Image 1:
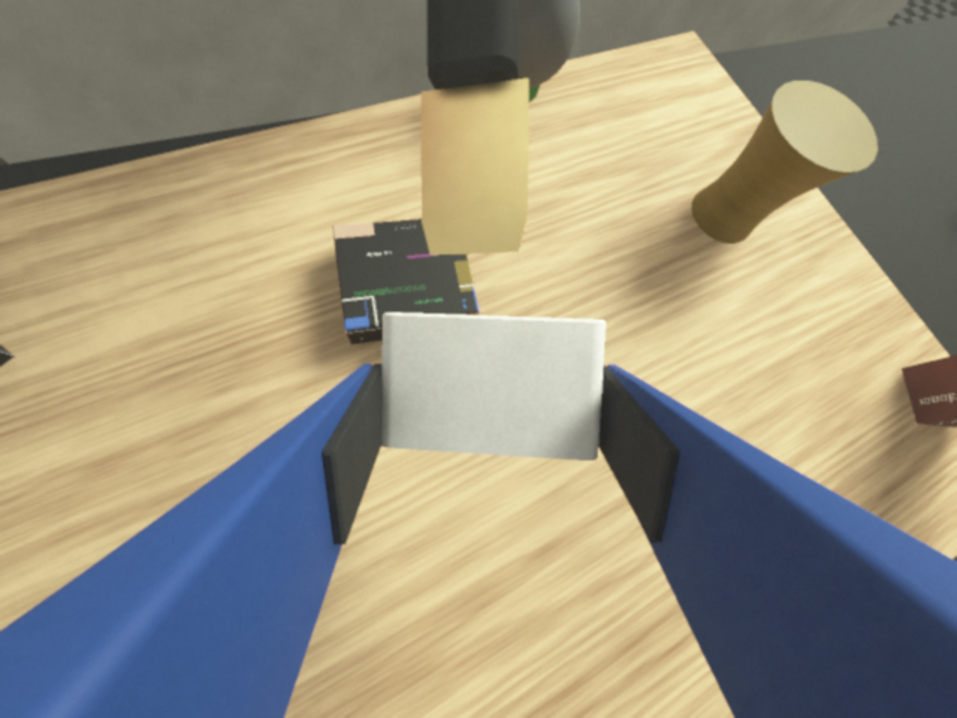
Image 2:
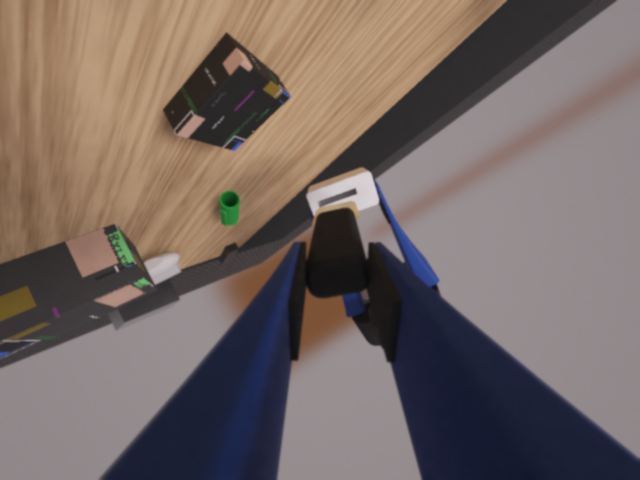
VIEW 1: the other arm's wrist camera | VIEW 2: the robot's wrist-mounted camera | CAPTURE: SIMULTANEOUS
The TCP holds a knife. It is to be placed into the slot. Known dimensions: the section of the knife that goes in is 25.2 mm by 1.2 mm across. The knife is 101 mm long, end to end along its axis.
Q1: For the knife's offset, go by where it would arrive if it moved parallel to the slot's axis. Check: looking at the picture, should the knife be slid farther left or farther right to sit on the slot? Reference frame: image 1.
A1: Farther right
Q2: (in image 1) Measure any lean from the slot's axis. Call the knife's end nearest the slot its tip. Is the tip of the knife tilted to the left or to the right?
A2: The tip is tilted to the right.
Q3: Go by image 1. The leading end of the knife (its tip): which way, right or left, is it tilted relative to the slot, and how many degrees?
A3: Right, 2°
